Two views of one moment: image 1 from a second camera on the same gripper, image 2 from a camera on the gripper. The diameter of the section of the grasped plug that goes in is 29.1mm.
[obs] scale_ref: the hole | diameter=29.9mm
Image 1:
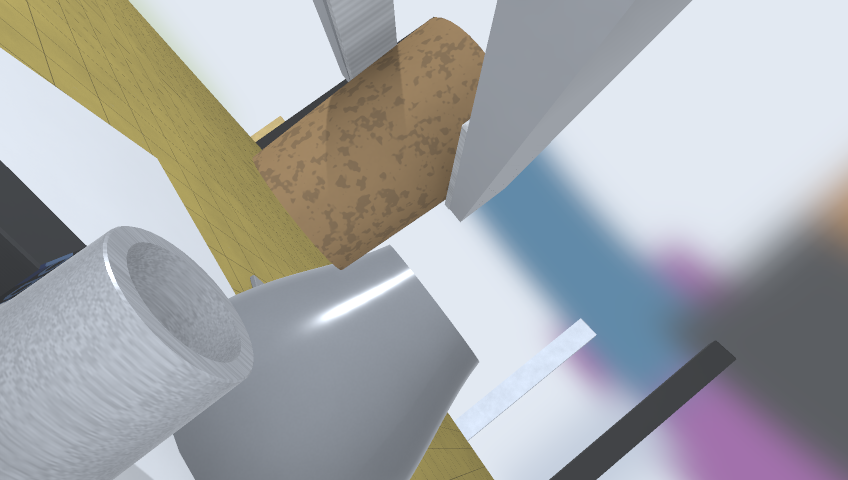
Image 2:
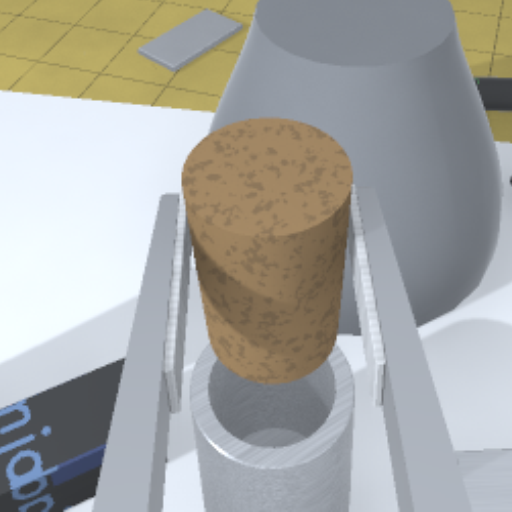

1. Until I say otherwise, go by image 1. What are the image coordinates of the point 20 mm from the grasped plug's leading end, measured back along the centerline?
(381, 155)

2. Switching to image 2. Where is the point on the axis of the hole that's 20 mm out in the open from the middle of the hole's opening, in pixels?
(269, 329)

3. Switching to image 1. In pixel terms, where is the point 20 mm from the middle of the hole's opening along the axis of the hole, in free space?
(271, 241)

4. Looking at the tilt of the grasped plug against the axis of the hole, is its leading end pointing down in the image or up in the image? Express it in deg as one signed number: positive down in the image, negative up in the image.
0

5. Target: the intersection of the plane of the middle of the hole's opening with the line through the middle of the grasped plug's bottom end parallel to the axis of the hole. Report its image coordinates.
(177, 303)

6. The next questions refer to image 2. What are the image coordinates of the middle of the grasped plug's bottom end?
(272, 324)

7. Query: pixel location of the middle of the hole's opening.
(271, 384)

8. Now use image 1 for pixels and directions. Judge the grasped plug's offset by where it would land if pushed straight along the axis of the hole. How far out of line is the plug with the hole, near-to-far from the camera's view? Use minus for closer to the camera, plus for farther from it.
-5.0 mm

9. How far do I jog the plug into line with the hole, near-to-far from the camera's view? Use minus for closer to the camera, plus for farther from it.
+5.0 mm

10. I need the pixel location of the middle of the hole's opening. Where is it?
(189, 301)

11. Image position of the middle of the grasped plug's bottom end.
(299, 215)

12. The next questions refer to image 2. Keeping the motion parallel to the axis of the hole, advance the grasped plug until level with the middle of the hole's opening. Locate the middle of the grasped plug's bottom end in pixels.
(275, 404)

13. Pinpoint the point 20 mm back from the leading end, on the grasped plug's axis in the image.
(270, 257)

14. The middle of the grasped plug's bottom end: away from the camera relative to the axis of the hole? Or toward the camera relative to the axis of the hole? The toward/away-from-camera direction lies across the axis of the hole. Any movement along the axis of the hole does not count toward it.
toward

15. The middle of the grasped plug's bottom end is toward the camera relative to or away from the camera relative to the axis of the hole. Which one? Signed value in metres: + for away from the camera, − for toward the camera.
-0.0050

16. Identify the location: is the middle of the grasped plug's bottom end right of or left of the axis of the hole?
right

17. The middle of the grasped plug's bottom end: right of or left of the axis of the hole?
right
